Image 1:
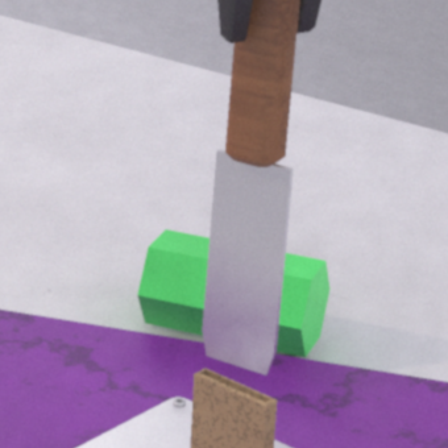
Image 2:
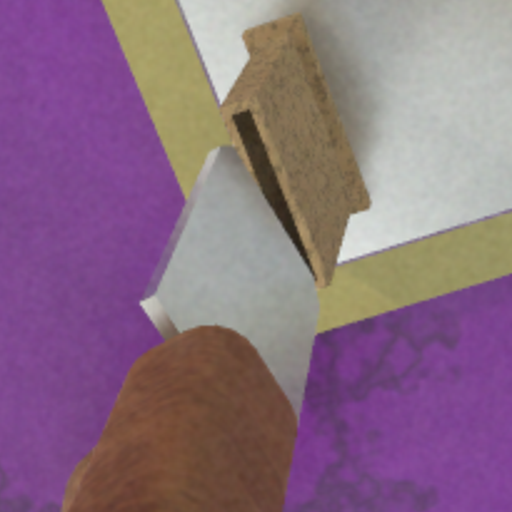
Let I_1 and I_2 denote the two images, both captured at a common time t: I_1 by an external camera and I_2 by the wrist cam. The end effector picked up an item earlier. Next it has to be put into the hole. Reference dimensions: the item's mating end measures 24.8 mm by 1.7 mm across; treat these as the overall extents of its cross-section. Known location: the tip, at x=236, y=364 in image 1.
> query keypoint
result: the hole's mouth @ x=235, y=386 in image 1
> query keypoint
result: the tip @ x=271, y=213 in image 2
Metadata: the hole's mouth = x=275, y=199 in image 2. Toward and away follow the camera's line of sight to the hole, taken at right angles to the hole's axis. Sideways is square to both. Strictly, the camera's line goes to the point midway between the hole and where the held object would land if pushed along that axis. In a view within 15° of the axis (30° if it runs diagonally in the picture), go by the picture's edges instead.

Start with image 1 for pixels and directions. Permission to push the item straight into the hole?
No. Roll the item 10° clockwise, as seen from its rear end. Then guide it straight in.

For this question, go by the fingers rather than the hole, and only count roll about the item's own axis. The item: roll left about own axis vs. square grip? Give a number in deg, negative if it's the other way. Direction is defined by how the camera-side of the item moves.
-28

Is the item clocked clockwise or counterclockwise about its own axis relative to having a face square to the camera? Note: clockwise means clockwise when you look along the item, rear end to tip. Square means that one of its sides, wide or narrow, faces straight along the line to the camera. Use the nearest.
clockwise

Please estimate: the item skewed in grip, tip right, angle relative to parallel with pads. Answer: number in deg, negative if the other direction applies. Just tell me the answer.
-2

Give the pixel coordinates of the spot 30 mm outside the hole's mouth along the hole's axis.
x=240, y=297

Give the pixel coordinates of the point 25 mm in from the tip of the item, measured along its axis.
x=243, y=289

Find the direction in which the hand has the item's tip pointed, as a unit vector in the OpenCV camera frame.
[-0.07, 0.95, 0.31]

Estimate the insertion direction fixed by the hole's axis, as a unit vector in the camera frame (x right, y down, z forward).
[-0.05, 0.94, 0.35]

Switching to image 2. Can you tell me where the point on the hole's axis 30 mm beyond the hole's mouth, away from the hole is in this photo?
x=245, y=271

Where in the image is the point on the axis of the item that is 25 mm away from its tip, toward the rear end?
x=253, y=272

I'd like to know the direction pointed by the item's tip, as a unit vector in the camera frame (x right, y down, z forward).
[-0.04, -0.44, 0.90]

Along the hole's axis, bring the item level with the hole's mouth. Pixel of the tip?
x=277, y=198

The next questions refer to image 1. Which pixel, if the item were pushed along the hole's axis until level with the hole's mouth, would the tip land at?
x=235, y=385
